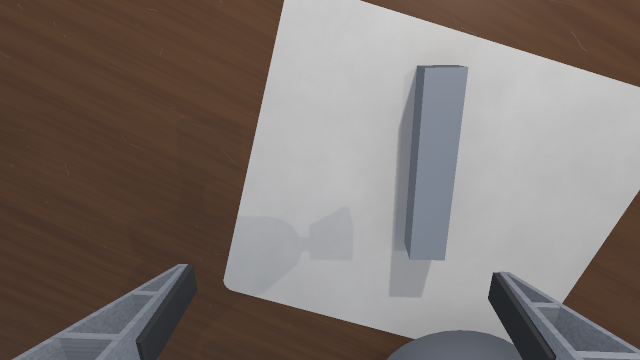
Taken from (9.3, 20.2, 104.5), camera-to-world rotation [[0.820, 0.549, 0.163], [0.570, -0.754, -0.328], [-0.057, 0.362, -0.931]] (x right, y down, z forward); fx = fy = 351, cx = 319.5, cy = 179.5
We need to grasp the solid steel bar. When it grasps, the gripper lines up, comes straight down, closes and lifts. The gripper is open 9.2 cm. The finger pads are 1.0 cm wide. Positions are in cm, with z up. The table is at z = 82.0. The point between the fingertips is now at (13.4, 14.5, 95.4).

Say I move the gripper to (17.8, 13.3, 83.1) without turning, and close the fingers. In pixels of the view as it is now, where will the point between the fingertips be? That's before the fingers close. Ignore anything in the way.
(383, 210)

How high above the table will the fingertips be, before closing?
1.1 cm

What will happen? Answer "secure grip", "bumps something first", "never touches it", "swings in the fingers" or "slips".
swings in the fingers

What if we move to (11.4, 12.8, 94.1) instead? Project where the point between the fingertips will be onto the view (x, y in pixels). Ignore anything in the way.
(265, 262)

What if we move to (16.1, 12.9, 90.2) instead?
(366, 263)

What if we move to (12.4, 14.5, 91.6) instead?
(320, 211)

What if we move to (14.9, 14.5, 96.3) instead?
(382, 328)
